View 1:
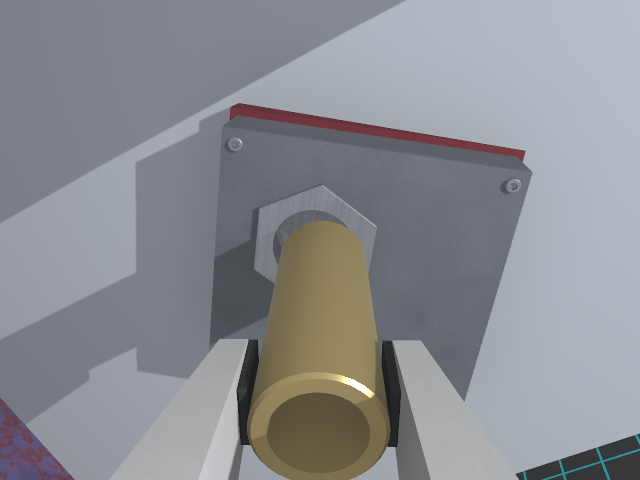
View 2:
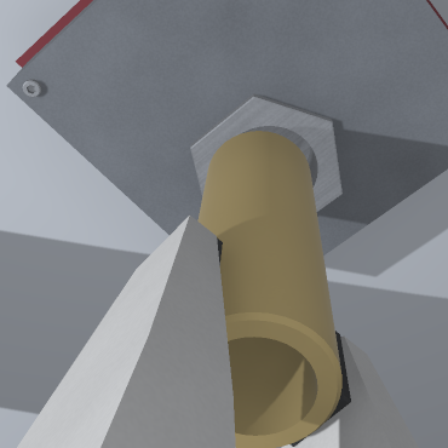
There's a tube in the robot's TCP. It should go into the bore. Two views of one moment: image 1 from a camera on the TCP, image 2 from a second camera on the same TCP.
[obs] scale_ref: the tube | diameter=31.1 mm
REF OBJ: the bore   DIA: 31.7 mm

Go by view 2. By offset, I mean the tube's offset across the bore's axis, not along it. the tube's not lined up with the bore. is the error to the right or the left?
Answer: to the left

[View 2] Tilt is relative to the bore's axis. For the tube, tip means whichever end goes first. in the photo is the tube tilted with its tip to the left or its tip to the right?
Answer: right

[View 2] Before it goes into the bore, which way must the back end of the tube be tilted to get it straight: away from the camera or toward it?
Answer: The back end must be tilted 3.3° away from the camera.

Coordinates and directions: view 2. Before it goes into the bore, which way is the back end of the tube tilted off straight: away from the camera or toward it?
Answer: The back end is tilted 3.3° toward the camera.

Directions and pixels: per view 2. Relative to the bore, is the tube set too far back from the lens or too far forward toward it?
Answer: Too far forward toward the lens, 3.3 mm.

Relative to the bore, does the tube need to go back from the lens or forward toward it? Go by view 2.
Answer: Back from the lens, 3.3 mm.

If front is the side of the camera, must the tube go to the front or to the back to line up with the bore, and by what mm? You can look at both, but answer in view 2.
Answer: To the back, 3.3 mm.
